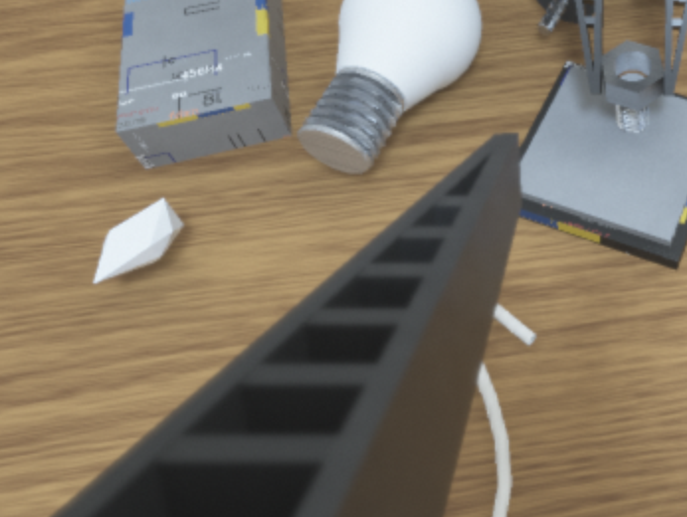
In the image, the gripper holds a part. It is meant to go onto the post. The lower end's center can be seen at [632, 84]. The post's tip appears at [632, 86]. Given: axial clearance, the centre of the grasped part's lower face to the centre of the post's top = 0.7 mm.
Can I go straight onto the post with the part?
Yes. It's lined up and straight, so push it straight on.
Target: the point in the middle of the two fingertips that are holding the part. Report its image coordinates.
[632, 94]
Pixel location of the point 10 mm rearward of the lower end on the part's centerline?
[632, 66]
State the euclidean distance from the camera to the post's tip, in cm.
29.8 cm
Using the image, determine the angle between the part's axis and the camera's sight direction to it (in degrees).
37.1°
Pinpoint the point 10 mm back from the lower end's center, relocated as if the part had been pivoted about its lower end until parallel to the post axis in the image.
[632, 66]
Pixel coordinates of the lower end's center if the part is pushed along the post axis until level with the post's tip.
[632, 86]
